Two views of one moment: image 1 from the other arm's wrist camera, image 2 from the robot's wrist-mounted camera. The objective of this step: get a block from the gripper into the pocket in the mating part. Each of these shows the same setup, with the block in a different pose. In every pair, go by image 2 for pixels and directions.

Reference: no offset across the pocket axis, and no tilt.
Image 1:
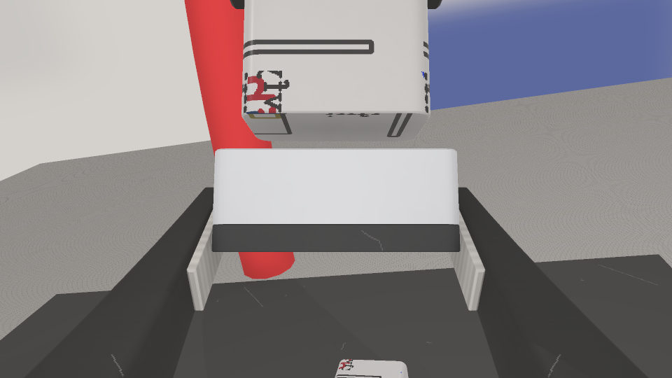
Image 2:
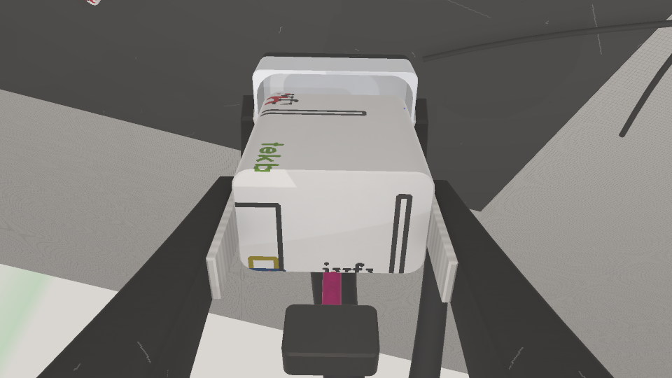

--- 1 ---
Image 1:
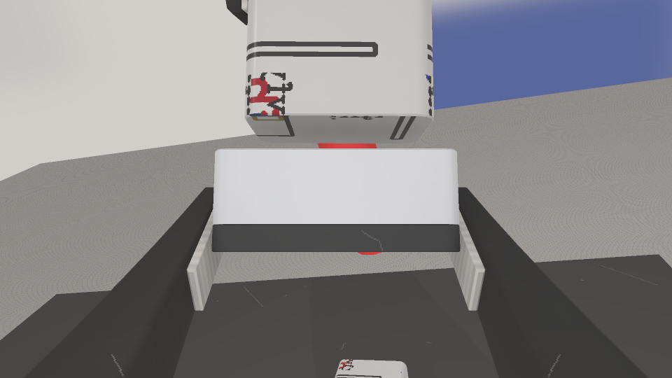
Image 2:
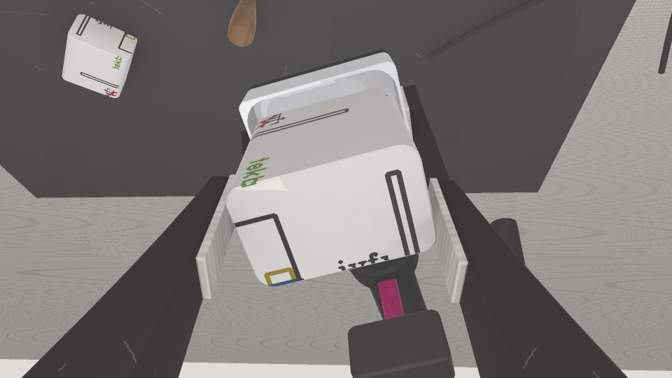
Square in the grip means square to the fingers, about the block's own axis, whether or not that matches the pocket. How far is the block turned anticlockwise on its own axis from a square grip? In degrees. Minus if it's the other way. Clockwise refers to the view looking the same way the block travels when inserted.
16.5
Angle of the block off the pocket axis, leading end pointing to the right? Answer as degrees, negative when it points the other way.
-0.3
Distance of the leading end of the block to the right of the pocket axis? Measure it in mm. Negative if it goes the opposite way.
1.0
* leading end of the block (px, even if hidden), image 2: (331, 143)

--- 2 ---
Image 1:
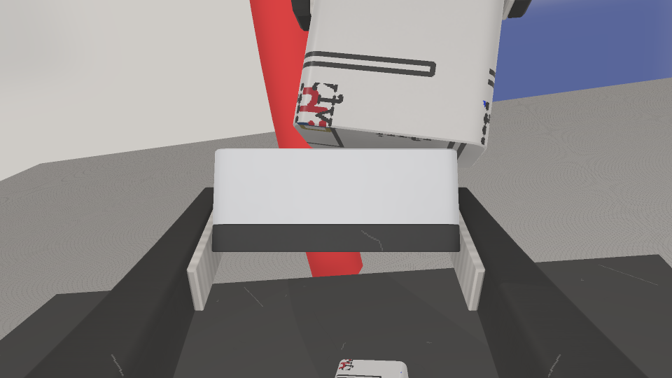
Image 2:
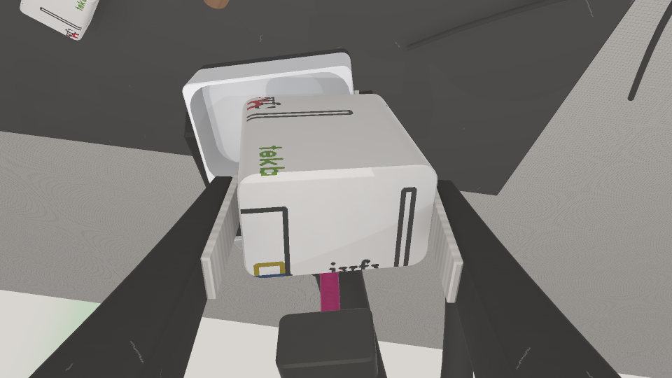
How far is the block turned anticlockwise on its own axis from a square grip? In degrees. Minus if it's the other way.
0.1
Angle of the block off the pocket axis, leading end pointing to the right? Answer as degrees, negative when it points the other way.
-8.5
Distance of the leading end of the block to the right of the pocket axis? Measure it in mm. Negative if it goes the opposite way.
15.7
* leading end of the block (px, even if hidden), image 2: (315, 137)
